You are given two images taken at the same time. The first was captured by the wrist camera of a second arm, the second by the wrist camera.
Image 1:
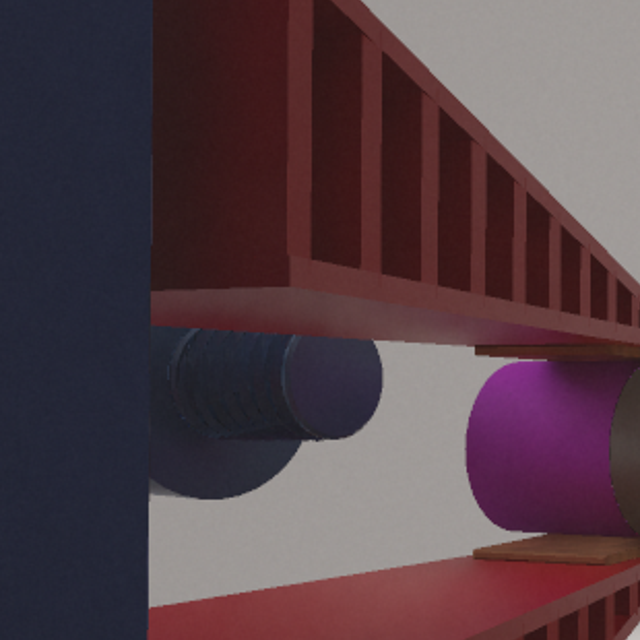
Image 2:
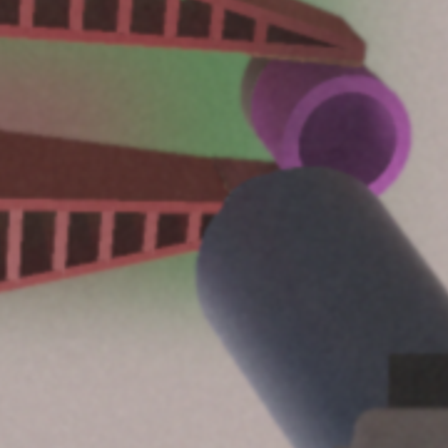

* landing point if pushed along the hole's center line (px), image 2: [242, 189]
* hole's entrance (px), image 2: [348, 143]
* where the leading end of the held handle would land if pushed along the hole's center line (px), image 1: [433, 376]
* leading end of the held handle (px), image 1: [339, 376]
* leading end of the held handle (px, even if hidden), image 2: [265, 220]
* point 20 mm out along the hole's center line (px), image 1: [400, 443]
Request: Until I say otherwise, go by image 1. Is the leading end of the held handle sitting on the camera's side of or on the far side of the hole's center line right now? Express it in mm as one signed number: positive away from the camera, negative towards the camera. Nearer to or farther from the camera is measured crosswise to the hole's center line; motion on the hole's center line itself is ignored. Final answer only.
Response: -17
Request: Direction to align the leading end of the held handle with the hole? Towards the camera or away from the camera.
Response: away
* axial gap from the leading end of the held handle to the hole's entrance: 14 mm
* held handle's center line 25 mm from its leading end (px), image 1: [188, 378]
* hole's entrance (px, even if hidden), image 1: [522, 446]
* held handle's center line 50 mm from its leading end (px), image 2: [363, 359]
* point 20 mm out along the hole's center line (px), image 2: [386, 185]
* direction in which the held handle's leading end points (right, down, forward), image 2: [-0.33, -0.51, 0.79]
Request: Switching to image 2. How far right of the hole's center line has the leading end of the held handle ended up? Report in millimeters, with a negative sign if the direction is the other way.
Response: -18
